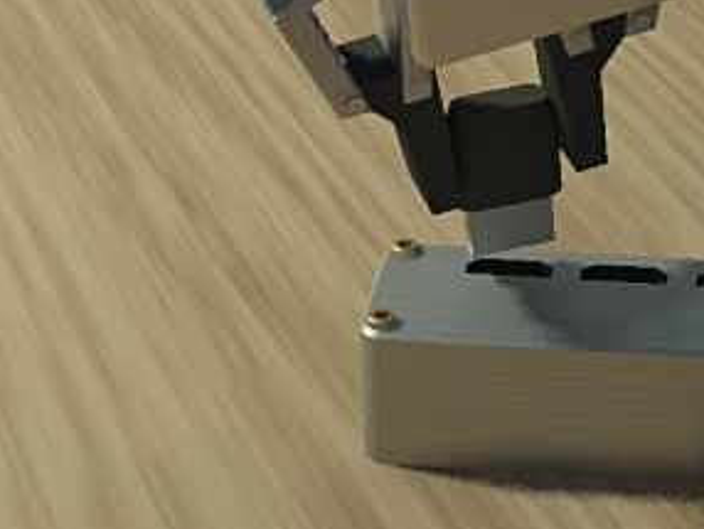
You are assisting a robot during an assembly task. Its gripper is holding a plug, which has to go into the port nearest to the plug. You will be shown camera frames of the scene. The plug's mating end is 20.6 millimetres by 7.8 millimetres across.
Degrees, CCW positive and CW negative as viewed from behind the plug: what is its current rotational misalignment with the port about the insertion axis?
23°
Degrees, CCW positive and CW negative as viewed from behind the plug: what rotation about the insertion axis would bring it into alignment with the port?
-23°
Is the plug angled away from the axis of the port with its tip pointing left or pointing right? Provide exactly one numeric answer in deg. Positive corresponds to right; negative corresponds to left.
4
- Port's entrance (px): (509, 267)
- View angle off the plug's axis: 60°
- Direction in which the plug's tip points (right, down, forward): [0.05, 0.84, 0.54]
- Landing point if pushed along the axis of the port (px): (509, 267)
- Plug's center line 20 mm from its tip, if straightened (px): (509, 167)
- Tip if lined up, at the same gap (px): (509, 242)
